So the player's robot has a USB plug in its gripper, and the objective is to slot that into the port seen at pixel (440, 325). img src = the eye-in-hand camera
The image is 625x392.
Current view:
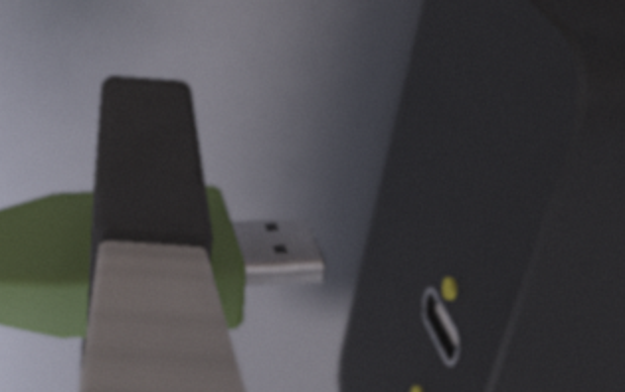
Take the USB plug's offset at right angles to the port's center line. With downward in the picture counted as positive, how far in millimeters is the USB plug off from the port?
-6.6 mm
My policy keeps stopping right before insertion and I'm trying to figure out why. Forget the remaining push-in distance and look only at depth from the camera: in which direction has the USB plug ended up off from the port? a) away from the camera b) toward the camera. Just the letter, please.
b
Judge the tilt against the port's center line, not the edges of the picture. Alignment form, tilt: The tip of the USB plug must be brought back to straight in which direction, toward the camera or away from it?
The tip must be brought back 3° away from the camera.
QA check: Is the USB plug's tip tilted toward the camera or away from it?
The tip is tilted 3° toward the camera.
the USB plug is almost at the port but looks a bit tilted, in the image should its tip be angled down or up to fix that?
its tip should be angled down.
